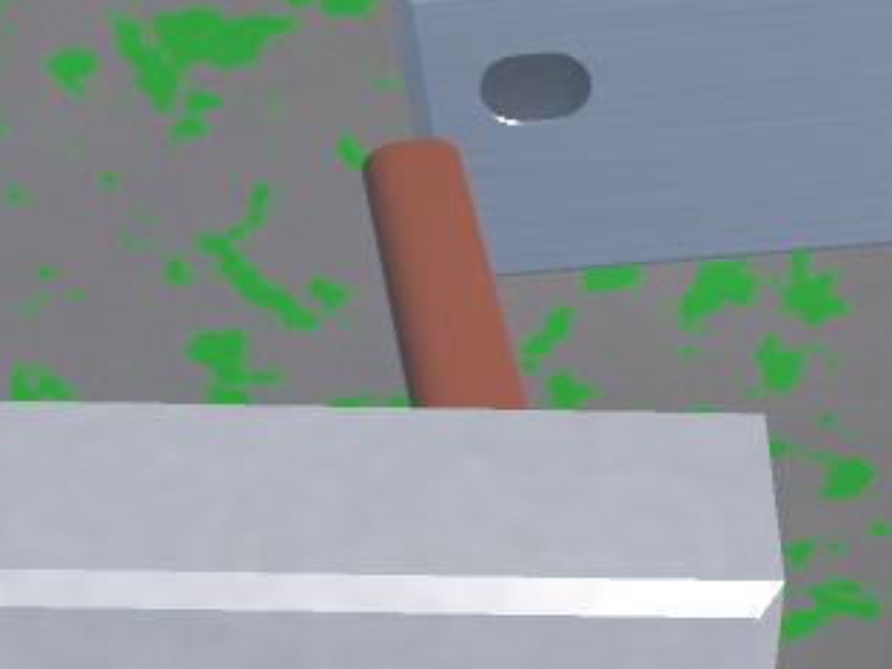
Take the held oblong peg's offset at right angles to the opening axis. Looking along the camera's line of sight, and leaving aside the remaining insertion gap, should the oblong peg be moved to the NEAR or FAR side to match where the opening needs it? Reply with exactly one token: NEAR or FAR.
NEAR

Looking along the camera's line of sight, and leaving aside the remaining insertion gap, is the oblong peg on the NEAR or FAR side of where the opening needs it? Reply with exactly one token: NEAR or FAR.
FAR

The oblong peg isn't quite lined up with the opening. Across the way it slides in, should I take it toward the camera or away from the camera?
toward

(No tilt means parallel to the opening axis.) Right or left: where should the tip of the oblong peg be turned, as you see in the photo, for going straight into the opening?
right

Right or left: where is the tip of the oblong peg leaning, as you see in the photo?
left

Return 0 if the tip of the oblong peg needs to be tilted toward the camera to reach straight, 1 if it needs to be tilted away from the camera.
1

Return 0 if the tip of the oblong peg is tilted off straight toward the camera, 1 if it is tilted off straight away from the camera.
0

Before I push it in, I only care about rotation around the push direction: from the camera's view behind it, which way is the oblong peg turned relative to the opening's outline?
Clockwise

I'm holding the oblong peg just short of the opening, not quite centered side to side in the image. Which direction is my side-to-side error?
Leftward.
